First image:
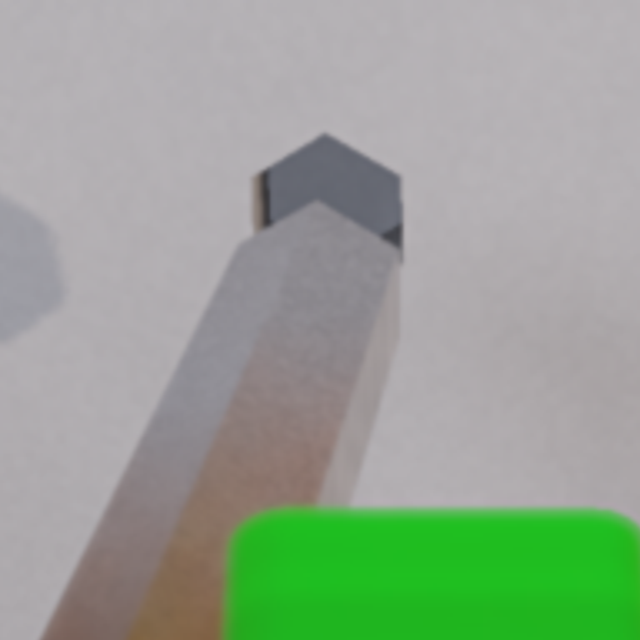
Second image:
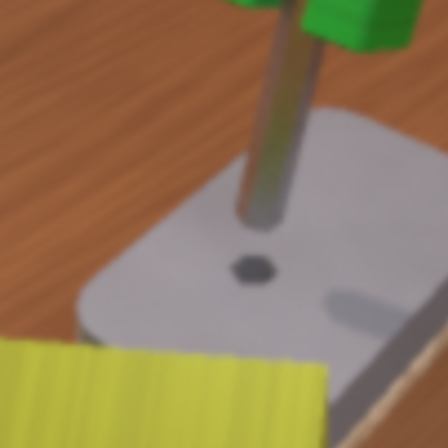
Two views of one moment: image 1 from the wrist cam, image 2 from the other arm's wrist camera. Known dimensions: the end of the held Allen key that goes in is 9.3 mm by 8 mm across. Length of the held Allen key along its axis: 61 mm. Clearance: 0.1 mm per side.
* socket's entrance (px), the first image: (327, 221)
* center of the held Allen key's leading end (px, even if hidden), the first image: (320, 287)
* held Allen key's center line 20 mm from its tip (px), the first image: (253, 458)
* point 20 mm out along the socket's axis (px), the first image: (302, 317)
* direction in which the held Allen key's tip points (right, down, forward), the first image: [0.13, -0.55, 0.82]
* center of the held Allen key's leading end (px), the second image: (257, 219)
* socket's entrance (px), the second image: (254, 269)
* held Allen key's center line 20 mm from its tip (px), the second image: (278, 131)
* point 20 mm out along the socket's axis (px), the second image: (259, 187)
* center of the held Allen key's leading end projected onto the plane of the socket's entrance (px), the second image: (254, 267)
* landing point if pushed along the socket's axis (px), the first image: (333, 233)
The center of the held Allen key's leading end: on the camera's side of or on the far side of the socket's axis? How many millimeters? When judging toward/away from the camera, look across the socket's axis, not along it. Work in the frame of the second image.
1 mm to the far side
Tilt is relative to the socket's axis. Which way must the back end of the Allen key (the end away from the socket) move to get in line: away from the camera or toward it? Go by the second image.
Toward it
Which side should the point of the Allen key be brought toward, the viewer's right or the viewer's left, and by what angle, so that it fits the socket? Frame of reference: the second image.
The viewer's right, 8°
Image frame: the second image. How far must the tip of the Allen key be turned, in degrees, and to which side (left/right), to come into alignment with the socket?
8 degrees, right
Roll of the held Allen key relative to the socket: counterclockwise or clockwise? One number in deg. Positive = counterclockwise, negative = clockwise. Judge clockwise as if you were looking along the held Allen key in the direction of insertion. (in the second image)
-1
